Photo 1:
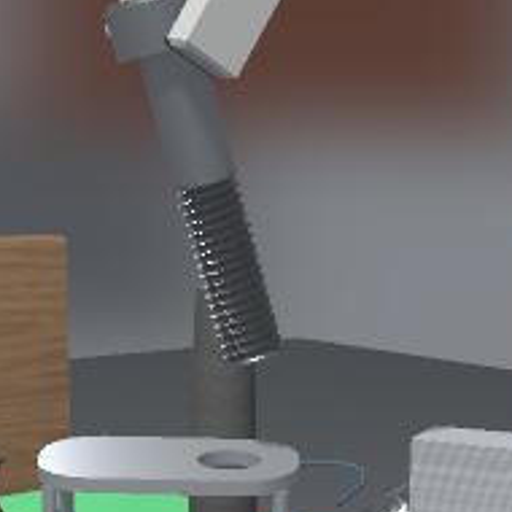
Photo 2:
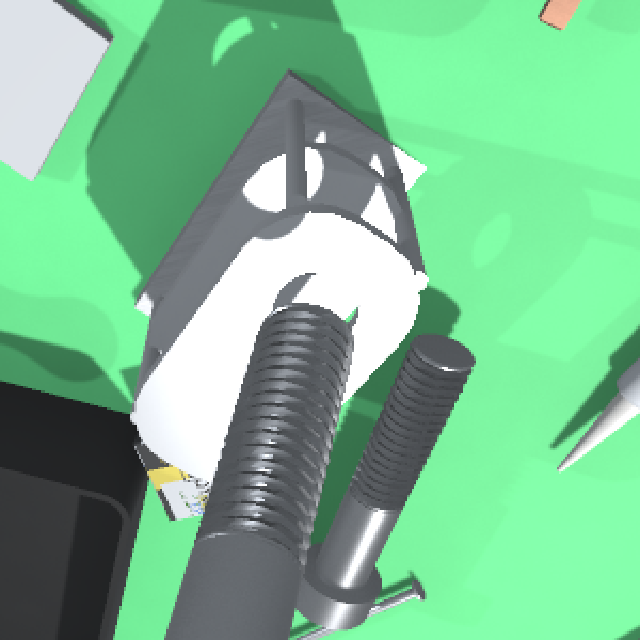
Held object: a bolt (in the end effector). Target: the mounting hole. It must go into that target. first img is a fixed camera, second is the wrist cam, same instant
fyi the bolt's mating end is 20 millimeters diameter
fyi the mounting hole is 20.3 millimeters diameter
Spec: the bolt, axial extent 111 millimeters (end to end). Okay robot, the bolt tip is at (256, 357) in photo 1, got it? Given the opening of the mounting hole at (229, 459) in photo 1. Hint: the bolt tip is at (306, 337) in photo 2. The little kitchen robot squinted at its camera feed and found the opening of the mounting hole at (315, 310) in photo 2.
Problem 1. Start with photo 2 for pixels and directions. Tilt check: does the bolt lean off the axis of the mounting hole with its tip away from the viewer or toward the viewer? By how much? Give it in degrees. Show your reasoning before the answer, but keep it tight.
Tip at (306, 337)
50 mm back along its center line: (253, 536)
If it were straight, that would be at (312, 500)
The difference has a component of 42.2 px away from the viewer
At about 4.37 px/mm, that's 42.2 / 4.37 = 9.7 mm
Its back end leans asin(9.7 / 50) = 11° that way, so its tip points toward the viewer
=> Toward, 11°
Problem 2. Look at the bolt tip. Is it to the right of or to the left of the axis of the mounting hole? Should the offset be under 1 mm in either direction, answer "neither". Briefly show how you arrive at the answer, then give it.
Tip at (306, 337), mounting hole at (315, 310)
Gap along the axis ≈ 31.0 mm
Pushed straight in, it lands at (304, 264)
Its miss has a component of 9.5 px to the left
Scale that way ≈ 4.41 px/mm
Offset = 9.5 / 4.41 = 2.2 mm
=> Left
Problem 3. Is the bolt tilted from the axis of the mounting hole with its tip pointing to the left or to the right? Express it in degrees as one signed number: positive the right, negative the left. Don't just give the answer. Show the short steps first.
Tip at (306, 337)
50 mm back along its center line: (253, 536)
If it were straight, that would be at (312, 500)
The difference has a component of 61.9 px to the left
At about 5.98 px/mm, that's 61.9 / 5.98 = 10.4 mm
Its back end leans asin(10.4 / 50) = 12° that way, so its tip points to the right
=> 12
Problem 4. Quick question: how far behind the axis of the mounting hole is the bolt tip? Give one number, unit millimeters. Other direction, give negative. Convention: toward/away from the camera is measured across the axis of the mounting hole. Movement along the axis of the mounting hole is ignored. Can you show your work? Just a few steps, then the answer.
Photo 2: tip at (306, 337), mounting hole at (315, 310)
Photo 1: tip at (256, 357), mounting hole at (229, 459)
Let g be the gap along the axis, d the offset away from photo 2's camera, and s the offset to the right in photo 2
s ≈ -2.2 mm
In photo 2 it looks 5.1 mm out along the axis: 0.5 g + 0.86 d + 0.01 s = 5.1
In photo 1 it looks 32.2 mm out along the axis: 0.95 g - 0.18 d - 0.24 s = 32.2
Solving: g = 31.0 mm, d = -12.1 mm
=> -12.1
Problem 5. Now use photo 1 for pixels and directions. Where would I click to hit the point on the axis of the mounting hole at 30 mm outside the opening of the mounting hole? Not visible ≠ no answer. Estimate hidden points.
(229, 367)
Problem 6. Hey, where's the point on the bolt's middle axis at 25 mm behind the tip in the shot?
(234, 280)
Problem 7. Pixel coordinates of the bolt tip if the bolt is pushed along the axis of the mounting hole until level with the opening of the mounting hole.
(255, 451)
